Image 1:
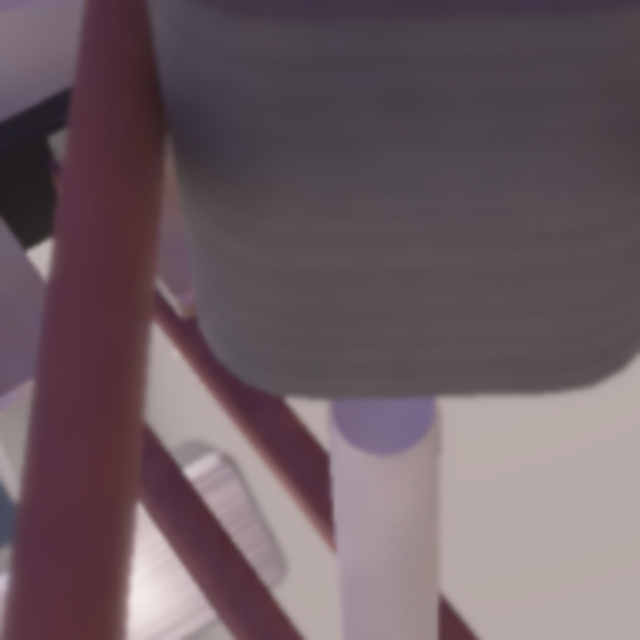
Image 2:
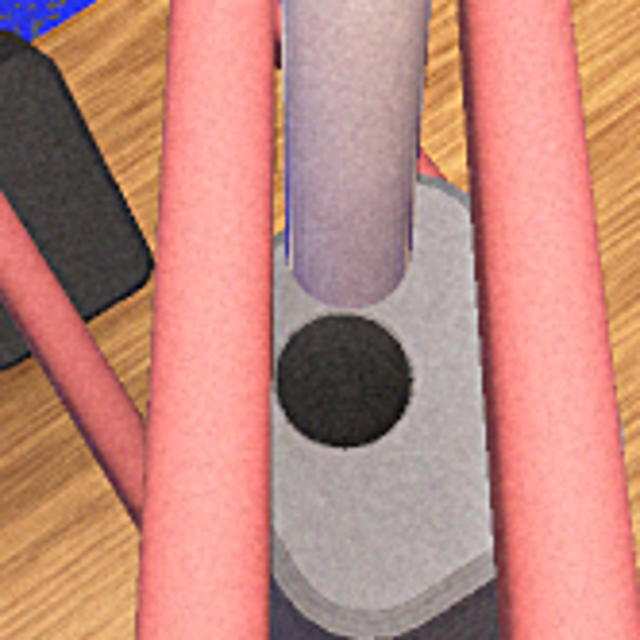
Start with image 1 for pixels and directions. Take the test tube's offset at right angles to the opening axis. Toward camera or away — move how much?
0.8 mm toward the camera.
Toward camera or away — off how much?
0.8 mm away from the camera.
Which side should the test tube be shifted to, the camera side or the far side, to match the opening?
The camera side, 0.8 mm.
